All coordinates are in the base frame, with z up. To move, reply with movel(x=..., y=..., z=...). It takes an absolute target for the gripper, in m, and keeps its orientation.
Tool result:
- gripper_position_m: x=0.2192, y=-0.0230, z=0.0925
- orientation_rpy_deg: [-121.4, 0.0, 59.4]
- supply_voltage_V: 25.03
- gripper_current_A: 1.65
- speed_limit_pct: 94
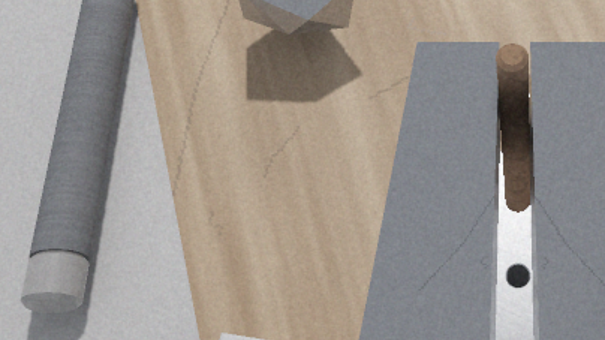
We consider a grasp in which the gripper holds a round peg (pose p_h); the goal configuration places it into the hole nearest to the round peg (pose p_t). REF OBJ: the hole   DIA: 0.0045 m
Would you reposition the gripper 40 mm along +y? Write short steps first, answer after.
Now at x=0.2192, y=-0.0230, z=0.0925
Move by x=0.0000, y=0.0400, z=0.0000
x: 0.2192 + 0.0000 = 0.2192
y: -0.0230 + 0.0400 = 0.0170
z: 0.0925 + 0.0000 = 0.0925
So: movel(x=0.2192, y=0.0170, z=0.0925)
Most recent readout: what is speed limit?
94%
